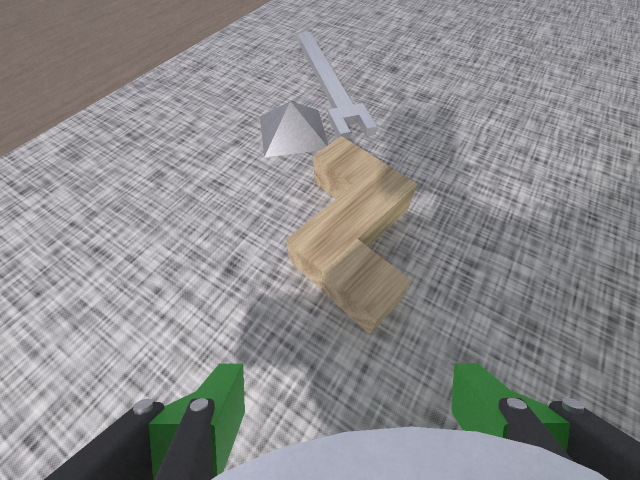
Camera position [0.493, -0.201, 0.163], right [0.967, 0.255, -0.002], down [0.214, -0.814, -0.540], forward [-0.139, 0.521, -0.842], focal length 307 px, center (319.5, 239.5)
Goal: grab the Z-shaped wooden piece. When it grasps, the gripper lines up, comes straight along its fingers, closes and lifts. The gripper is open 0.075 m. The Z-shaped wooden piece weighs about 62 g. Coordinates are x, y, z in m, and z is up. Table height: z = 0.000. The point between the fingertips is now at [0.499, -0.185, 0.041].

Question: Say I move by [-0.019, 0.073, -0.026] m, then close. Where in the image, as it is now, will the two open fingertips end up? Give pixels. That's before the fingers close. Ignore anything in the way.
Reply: [271, 247] and [405, 246]

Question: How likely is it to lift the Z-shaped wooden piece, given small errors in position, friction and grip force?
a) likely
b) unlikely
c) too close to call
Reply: a
